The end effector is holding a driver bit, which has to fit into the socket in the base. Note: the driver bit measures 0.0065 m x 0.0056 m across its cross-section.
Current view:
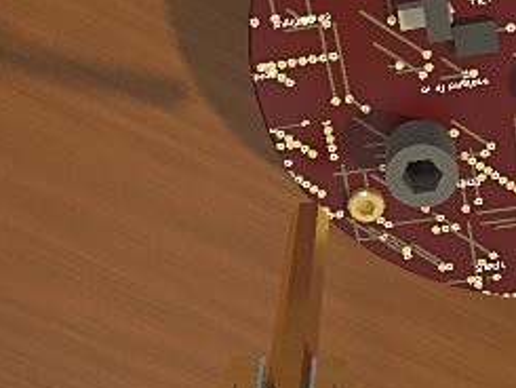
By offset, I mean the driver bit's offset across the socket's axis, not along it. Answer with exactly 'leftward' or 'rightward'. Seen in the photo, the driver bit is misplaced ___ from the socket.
leftward

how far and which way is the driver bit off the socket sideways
18.5 mm left

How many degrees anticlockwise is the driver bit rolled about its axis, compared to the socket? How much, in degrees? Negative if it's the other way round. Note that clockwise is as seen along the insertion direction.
-9

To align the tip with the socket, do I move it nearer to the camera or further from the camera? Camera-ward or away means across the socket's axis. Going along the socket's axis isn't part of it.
nearer

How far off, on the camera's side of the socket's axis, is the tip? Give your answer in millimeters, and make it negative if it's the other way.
-7.6
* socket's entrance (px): (421, 176)
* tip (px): (309, 215)
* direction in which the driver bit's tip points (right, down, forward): [0.07, -0.44, 0.90]
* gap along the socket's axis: 1.4 mm
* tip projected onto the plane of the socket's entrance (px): (310, 211)
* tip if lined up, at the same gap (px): (422, 180)
